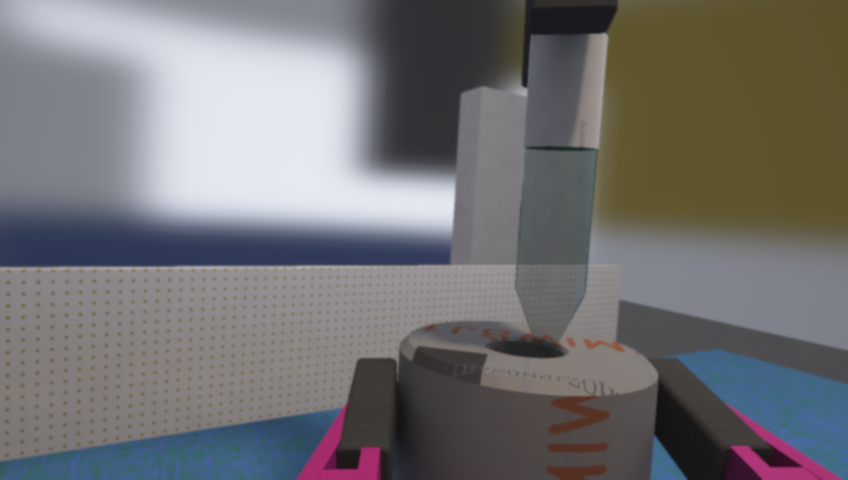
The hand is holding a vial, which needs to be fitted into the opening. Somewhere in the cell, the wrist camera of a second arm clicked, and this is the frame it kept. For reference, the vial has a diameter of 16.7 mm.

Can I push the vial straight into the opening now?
Not yet. Swing the vial's rear end 7 degrees to the far side, pivoting on its tip. Move the vial 5.2 mm left and 1.5 mm to the far side. Then push it straight in.
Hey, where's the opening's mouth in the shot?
x=524, y=346
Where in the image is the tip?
x=545, y=348
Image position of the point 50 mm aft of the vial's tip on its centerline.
x=560, y=143
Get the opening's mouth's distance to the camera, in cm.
12.7 cm
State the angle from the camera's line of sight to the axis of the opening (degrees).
77 degrees
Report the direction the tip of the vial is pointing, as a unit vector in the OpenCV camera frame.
[-0.04, 0.99, 0.14]
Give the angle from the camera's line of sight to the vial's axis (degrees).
71 degrees
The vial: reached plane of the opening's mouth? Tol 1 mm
Yes
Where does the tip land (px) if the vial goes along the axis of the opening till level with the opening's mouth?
x=545, y=350
